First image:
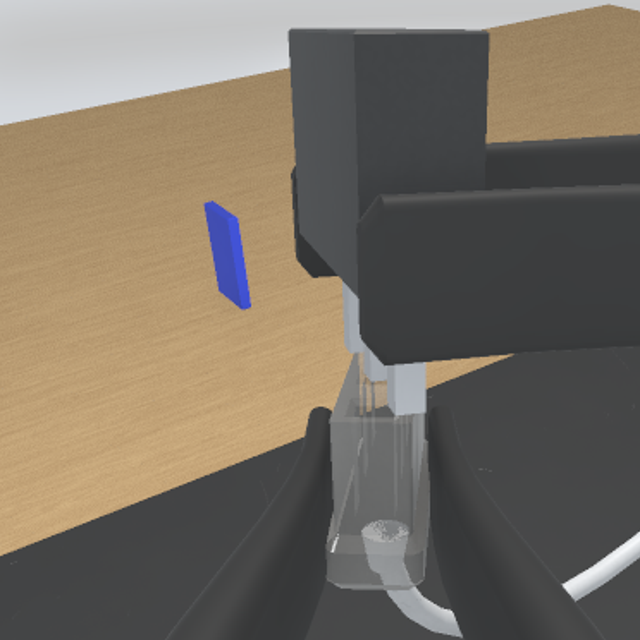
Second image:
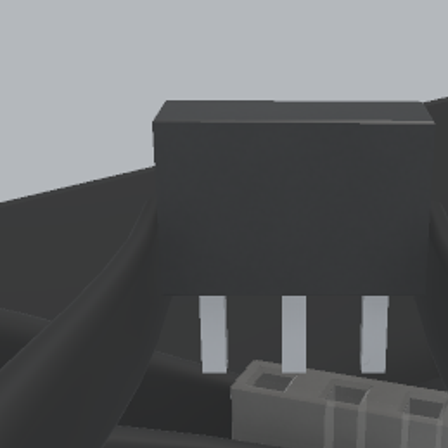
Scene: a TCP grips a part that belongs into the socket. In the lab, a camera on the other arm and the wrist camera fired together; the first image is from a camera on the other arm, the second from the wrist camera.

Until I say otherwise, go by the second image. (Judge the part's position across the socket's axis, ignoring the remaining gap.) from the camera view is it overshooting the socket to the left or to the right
to the left
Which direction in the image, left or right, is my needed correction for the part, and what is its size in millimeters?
Right, 8.1 mm
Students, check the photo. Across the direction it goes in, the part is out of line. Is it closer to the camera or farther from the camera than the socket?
Farther
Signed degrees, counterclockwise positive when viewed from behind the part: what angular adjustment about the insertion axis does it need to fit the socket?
-19
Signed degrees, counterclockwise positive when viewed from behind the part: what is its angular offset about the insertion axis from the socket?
+19
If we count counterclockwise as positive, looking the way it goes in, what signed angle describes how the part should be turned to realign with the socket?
-19°
